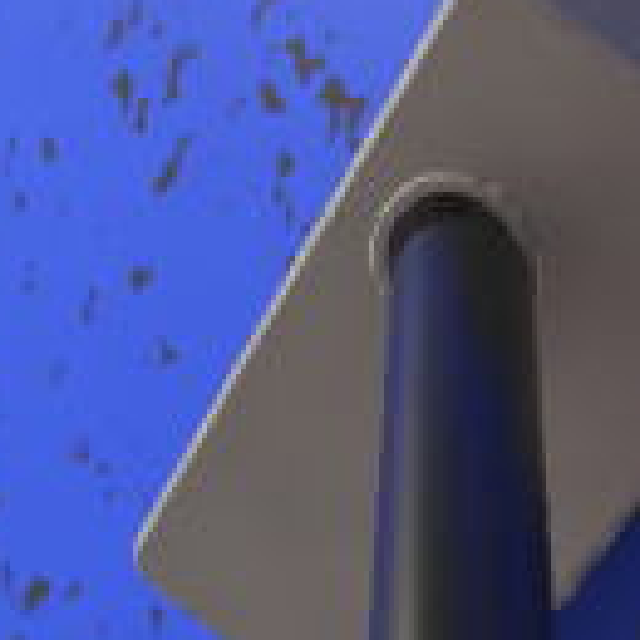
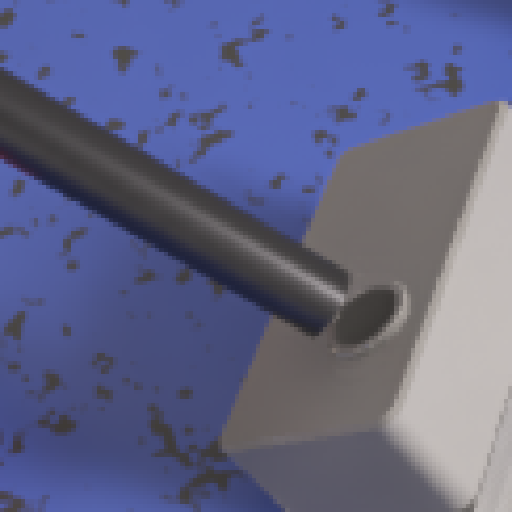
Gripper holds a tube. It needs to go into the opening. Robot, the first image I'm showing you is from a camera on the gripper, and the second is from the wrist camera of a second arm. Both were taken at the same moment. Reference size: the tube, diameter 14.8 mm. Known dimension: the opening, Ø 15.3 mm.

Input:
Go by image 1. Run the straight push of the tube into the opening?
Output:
No. Tilt the tube's tail end 20° left and 8° up in the image, pivoting on its tip. Move the tube 3.7 mm left. Then push it straight in.
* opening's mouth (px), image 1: (451, 263)
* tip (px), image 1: (461, 286)
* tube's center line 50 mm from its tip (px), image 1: (462, 539)
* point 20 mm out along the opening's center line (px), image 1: (381, 317)
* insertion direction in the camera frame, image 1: [0.34, -0.46, 0.82]
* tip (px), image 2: (328, 304)
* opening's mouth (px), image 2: (364, 316)
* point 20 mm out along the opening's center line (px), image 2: (306, 250)
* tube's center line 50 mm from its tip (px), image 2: (109, 176)
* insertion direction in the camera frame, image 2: [0.62, 0.57, 0.54]
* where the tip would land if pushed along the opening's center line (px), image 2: (349, 326)
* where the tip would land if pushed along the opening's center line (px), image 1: (484, 267)

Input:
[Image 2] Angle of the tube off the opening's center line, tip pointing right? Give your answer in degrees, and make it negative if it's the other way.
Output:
17

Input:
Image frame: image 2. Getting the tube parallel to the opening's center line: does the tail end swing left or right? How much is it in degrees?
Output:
right, 17°
